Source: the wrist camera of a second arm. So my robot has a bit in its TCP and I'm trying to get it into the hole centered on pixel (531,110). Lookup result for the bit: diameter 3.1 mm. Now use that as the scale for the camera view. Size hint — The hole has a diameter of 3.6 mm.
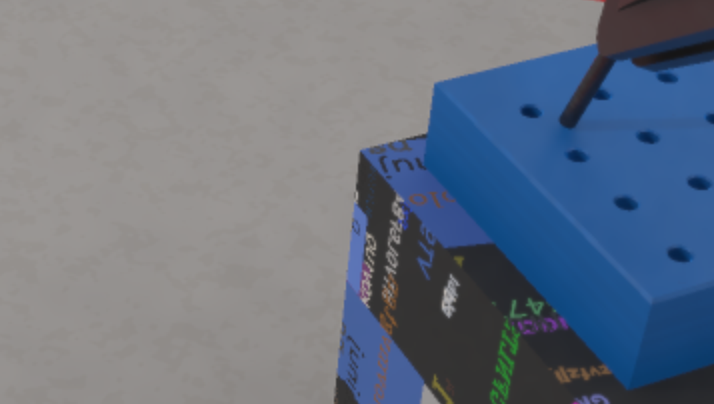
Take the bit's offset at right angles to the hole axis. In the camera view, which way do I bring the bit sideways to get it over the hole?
To the left
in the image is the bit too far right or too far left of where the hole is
too far right
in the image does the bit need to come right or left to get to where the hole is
left
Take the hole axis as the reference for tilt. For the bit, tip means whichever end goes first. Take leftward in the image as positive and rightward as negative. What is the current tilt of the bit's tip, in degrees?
17°
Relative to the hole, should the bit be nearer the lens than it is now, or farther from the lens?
Farther
